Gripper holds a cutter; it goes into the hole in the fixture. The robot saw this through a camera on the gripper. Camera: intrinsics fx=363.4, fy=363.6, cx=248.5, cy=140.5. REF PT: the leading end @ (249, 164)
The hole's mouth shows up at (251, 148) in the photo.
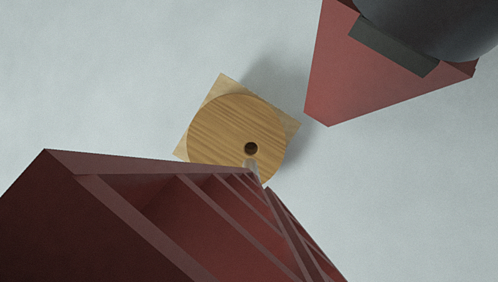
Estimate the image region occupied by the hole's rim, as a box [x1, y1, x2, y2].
[244, 142, 258, 155]

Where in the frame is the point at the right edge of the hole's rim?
(258, 148)

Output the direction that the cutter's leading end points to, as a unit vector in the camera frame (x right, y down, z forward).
[-0.03, -0.17, 0.98]

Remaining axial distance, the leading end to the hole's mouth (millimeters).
Can't tell exactly when looking along the axis: about 17 to 39 mm. A look from the side would help.

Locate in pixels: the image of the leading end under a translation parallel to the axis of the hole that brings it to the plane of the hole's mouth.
(248, 151)

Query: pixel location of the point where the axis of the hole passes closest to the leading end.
(253, 161)

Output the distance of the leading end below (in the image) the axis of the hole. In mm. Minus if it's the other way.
1.7

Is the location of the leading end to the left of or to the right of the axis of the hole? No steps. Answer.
Left

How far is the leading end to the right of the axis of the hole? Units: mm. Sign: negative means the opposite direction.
-1.5

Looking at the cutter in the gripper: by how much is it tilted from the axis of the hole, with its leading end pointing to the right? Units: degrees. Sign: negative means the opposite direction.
0
